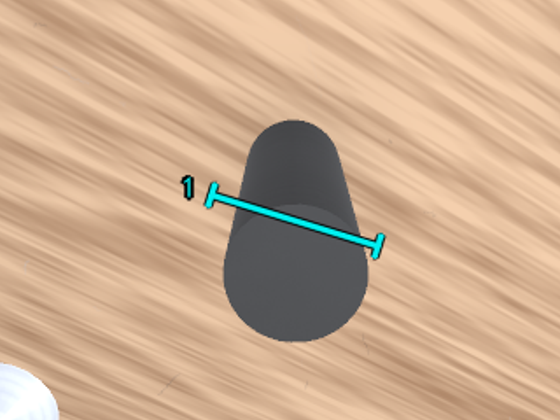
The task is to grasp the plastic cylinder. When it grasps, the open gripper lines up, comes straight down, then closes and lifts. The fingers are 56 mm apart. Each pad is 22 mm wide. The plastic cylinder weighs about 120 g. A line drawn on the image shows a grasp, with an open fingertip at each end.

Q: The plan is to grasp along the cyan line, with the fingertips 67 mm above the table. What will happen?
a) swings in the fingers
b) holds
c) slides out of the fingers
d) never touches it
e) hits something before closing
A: b
